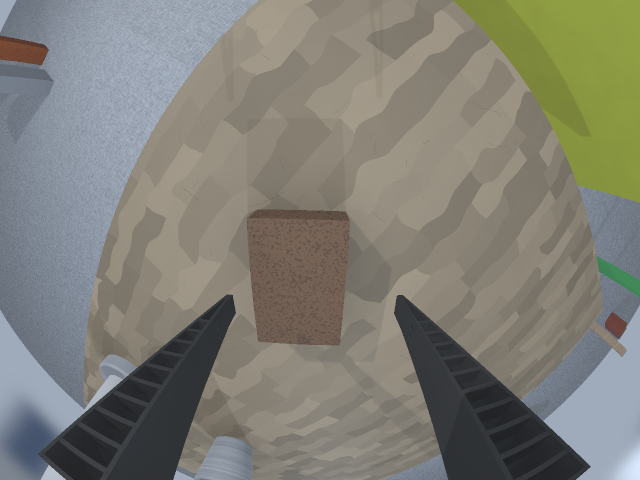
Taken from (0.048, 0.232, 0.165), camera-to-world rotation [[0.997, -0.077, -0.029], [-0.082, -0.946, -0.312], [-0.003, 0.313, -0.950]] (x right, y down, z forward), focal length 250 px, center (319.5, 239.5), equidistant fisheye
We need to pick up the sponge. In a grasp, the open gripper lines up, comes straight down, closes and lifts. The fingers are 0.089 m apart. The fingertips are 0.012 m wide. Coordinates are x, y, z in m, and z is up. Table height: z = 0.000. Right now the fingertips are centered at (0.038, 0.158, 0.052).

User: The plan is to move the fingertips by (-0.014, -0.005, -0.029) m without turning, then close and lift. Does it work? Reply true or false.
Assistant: true

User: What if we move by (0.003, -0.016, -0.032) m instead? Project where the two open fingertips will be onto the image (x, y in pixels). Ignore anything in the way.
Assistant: (257, 298) and (386, 298)

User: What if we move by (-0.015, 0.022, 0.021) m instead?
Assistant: (182, 287) and (377, 291)
